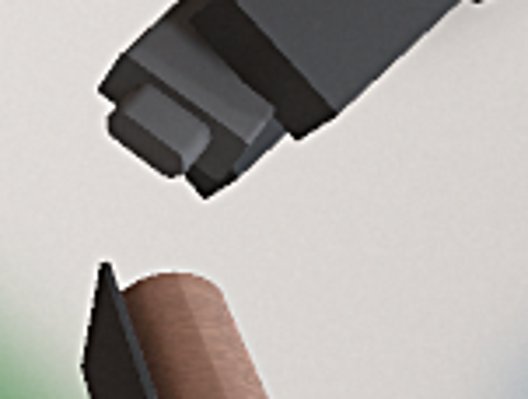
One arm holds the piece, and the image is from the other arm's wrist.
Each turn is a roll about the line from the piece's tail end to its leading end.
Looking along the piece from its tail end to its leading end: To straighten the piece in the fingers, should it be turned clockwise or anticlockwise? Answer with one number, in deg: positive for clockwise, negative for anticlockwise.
-13
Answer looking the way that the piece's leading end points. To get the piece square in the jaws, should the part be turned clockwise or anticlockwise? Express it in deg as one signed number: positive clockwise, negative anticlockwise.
-13
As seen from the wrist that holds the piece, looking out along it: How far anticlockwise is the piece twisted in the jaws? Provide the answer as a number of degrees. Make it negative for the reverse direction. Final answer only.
-13
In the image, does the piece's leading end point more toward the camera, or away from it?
toward
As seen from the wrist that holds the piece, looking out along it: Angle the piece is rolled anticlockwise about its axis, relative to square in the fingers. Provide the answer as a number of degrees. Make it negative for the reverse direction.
-13
